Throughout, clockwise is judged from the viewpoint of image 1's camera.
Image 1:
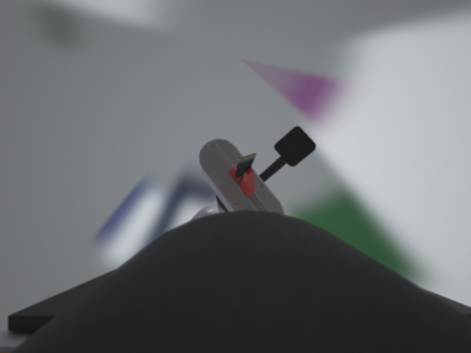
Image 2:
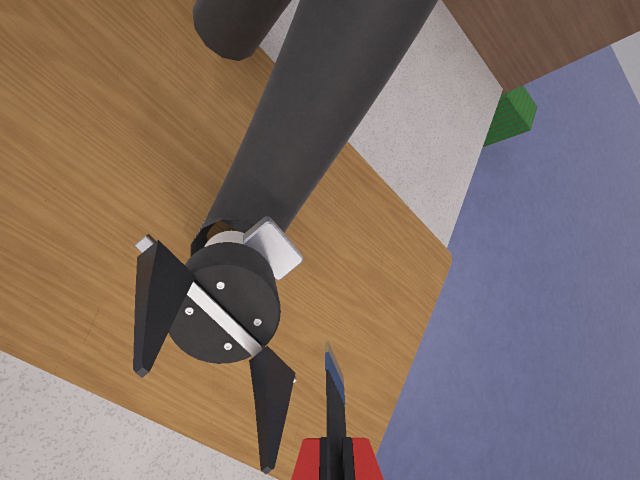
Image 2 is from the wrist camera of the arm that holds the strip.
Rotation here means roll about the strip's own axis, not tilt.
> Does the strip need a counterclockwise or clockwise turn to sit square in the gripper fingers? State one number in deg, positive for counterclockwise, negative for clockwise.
18
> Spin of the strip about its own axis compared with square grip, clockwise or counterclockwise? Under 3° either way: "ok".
Clockwise
